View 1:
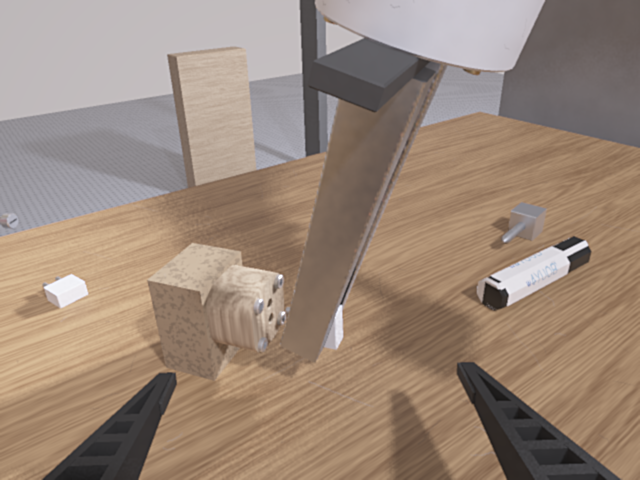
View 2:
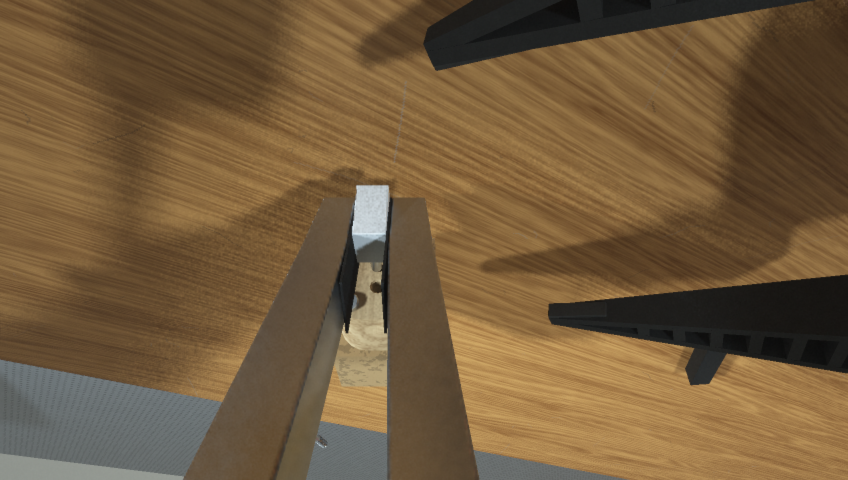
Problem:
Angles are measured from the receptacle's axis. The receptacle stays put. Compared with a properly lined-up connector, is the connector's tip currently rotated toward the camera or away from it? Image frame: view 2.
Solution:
The tip is rotated 2.0° away from the camera.
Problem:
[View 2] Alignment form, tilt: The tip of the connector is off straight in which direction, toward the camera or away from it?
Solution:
The tip is off straight by 2.0° away from the camera.
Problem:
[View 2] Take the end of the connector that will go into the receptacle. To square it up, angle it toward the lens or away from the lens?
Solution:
Toward the lens
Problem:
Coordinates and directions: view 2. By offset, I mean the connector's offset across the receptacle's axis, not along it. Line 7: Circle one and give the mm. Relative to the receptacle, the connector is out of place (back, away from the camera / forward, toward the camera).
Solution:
Back, away from the camera, 2 mm
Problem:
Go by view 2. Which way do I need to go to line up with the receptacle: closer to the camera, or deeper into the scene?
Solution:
Closer to the camera.
